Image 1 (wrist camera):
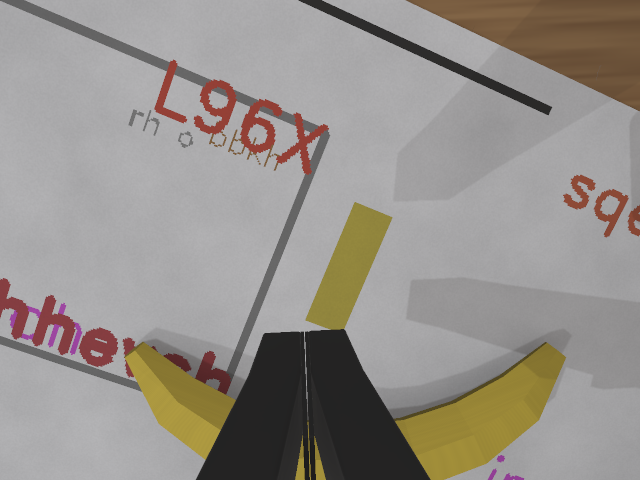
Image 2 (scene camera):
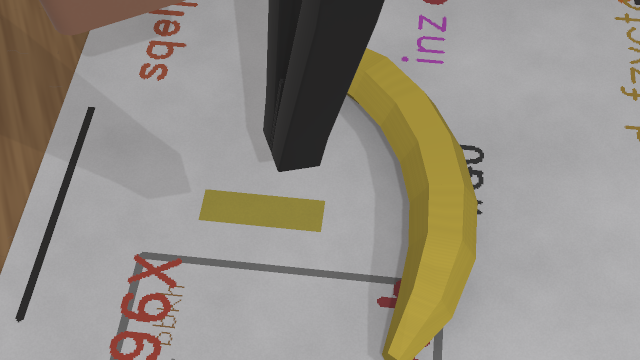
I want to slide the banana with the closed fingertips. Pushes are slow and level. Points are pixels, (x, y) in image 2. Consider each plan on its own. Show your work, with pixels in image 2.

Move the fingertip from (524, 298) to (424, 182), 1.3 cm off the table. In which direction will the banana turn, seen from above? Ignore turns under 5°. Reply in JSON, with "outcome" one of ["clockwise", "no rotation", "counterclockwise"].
Center of mass: (408, 162)
Looking along the push, its line passes 0.1 cm left of the center of mass.
The fingertip meets that side 51° from head-on, so it slides along it, and the force ends up left of the center of mass.
That turns it clockwise.
Answer: {"outcome": "clockwise"}

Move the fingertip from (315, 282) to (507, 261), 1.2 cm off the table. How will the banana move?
Center of mass: (408, 162)
Looking along the push, its line passes 5.5 cm right of the center of mass.
Pushing on the right turns it counterclockwise.
Answer: It slides, and turns counterclockwise by about 35° (seen from above).
